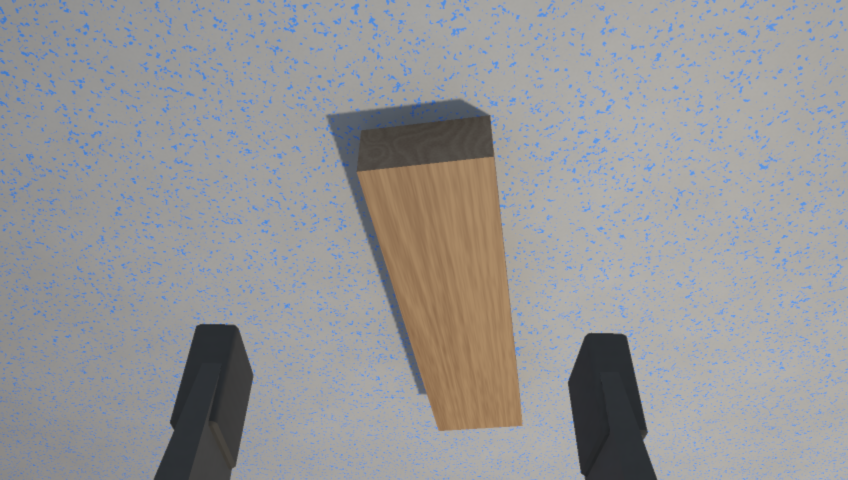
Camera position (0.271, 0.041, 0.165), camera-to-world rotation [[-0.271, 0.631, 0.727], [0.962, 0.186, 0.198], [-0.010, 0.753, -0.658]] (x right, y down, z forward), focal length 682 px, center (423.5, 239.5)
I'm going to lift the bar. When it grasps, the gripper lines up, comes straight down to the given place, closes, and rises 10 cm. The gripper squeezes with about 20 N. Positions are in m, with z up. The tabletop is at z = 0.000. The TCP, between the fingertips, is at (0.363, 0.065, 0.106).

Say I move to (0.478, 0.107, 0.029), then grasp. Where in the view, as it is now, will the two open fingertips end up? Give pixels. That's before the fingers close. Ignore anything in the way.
(375, 348) and (518, 351)

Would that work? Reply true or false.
false
